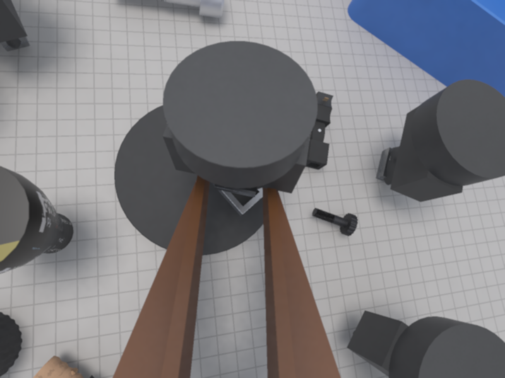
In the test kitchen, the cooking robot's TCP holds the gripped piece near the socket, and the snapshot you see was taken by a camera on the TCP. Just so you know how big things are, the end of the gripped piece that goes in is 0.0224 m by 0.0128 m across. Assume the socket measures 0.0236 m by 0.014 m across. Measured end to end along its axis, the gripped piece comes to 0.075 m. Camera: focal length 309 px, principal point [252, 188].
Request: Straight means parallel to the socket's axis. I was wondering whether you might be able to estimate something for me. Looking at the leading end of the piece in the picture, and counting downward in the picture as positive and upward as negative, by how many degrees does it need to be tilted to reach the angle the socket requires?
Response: -9°
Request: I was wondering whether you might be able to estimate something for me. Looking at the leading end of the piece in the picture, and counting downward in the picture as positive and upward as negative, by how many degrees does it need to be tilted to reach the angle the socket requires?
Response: -9°
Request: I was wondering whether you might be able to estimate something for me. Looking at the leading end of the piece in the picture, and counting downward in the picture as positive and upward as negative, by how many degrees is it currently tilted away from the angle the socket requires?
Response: +9°
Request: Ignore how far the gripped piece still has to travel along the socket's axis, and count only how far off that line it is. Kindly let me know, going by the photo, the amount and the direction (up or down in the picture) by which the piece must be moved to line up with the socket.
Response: Up, 2.5 mm
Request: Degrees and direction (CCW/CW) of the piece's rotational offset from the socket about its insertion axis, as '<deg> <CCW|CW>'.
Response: 35 CCW
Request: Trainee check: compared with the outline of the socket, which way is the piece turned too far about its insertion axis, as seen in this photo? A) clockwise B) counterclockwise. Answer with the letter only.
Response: B
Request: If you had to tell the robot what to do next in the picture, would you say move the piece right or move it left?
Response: I'd say move it right.
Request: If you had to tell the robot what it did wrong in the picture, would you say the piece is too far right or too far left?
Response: I'd say it's too far left.
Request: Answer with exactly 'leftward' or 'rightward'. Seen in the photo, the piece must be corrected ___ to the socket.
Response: rightward
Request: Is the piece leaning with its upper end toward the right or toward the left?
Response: Its upper end is leaning toward the left.
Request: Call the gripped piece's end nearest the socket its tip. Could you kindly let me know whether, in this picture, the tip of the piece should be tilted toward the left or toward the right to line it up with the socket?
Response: The tip should be tilted toward the left.
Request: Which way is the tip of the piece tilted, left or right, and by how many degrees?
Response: Right, 9 degrees
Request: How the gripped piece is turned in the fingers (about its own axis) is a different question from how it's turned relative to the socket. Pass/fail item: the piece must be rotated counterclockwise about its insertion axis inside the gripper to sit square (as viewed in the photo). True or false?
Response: True
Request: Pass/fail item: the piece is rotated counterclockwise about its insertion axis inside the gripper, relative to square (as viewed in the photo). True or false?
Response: False
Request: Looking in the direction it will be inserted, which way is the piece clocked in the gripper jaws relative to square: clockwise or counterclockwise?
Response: Clockwise
